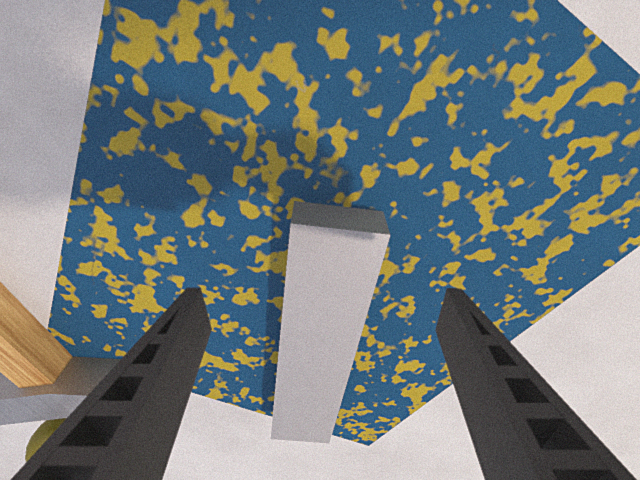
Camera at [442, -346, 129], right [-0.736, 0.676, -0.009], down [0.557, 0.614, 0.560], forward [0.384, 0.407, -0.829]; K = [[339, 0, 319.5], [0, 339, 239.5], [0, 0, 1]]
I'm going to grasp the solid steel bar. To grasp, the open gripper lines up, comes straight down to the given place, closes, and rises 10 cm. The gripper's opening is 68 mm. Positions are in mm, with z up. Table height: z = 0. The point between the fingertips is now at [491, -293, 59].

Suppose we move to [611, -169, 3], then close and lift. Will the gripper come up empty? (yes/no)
yes

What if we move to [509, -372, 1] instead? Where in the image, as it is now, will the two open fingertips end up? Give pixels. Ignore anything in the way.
[42, 100] and [231, 100]

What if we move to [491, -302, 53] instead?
[186, 277] and [417, 278]

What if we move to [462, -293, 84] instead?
[257, 334] and [604, 336]
